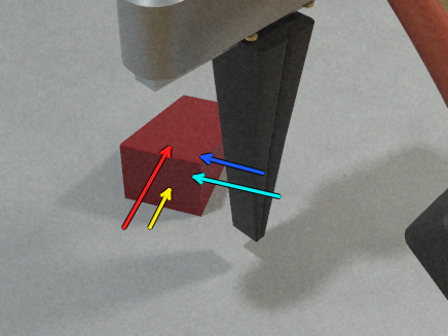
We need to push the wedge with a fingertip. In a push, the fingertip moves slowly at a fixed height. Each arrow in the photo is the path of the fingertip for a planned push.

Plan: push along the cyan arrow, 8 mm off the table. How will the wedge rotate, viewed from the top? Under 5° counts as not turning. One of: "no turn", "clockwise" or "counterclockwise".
clockwise

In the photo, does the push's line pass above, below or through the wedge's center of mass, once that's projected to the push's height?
Below it

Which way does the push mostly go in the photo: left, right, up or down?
left

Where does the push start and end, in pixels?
From [279, 196] to [194, 176]
